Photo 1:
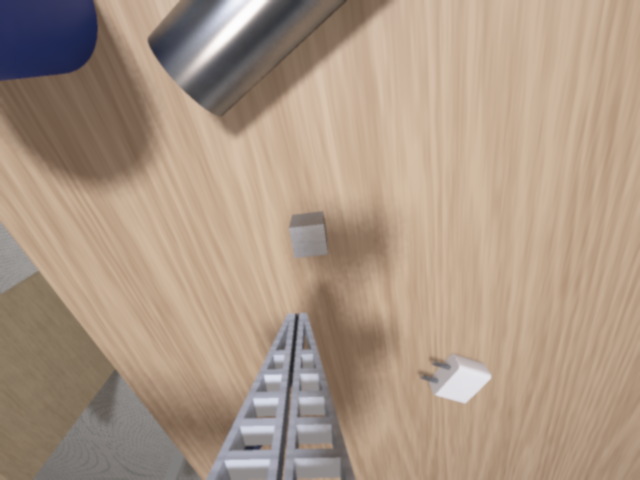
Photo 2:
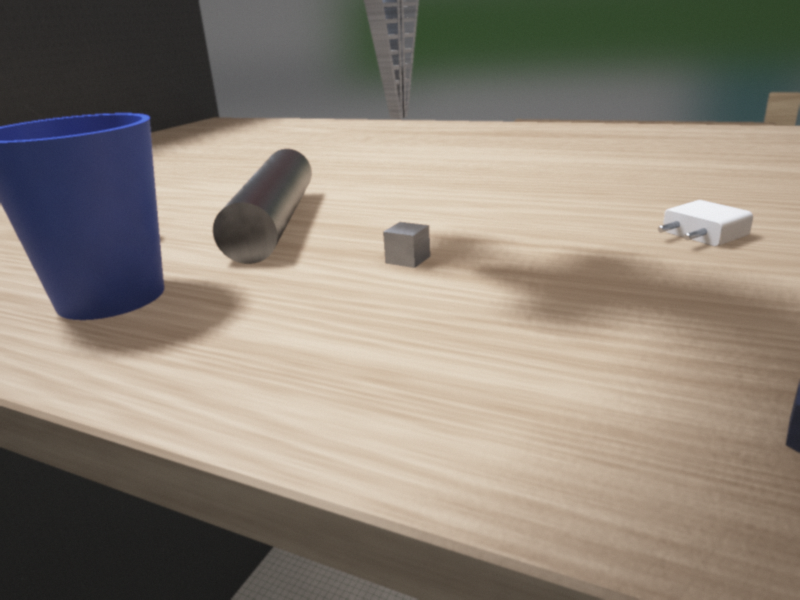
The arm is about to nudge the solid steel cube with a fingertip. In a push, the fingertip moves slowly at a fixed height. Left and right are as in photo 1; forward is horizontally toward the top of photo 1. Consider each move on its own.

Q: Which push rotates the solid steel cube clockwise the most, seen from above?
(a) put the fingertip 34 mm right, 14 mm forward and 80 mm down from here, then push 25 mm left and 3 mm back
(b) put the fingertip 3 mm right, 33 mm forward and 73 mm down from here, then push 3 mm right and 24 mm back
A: (b)

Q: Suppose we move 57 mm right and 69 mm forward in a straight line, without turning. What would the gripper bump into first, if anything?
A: Nothing

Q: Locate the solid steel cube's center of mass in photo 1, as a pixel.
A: (309, 234)

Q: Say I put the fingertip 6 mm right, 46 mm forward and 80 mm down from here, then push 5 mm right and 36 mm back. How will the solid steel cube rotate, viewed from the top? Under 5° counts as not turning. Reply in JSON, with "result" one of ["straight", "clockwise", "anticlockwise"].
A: {"result": "clockwise"}

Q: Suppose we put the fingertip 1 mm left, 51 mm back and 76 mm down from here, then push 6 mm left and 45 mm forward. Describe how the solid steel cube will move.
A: It slides, and turns clockwise by about 15° (seen from above).

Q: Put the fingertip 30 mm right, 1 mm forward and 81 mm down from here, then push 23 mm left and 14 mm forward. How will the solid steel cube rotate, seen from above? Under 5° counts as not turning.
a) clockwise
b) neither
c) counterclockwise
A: c

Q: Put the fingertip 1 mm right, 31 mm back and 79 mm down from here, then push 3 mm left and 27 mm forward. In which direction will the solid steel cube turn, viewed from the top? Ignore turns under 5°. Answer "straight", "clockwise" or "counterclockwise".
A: clockwise

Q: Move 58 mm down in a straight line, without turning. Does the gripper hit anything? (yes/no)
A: no

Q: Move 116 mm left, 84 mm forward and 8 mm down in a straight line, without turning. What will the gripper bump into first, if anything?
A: The cup

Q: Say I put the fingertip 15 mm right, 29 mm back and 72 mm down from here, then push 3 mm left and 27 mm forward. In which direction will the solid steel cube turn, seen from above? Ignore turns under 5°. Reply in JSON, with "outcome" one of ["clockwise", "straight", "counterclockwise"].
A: {"outcome": "counterclockwise"}

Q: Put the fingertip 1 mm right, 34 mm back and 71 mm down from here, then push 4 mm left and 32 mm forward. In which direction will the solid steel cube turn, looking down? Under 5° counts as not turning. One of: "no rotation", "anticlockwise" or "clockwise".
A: clockwise
